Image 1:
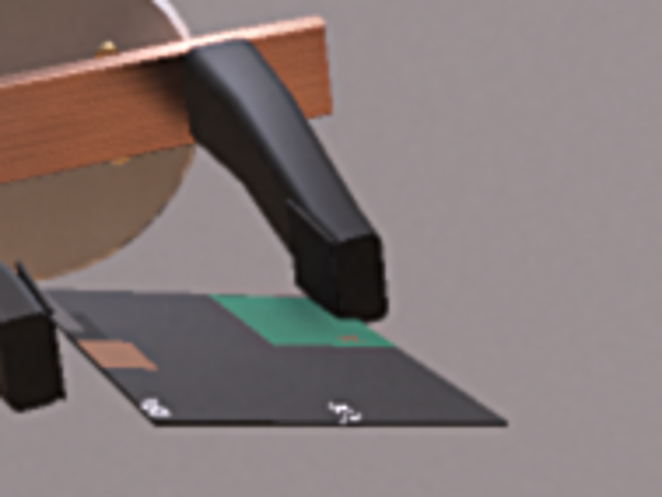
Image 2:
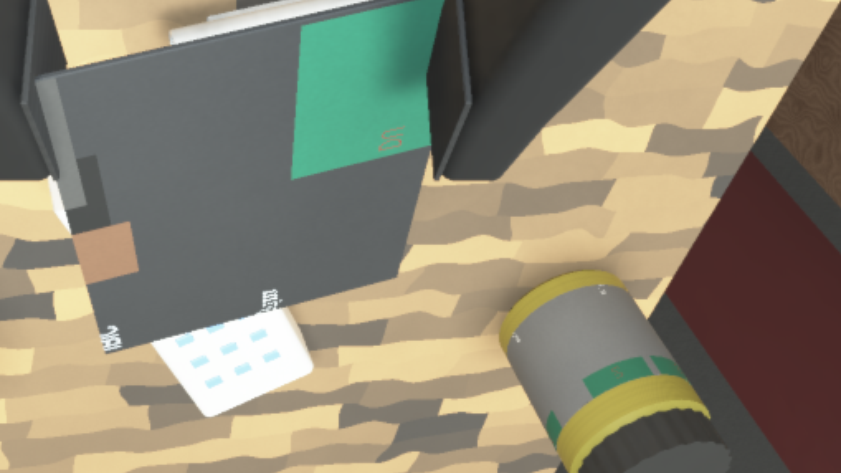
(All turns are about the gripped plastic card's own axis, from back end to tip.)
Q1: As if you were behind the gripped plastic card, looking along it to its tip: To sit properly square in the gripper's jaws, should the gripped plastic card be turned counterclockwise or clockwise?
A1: Clockwise
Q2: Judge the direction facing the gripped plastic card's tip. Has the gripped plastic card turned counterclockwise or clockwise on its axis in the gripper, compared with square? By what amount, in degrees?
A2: 16 deg clockwise
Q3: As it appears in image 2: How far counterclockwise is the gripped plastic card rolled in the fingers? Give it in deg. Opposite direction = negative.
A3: 16
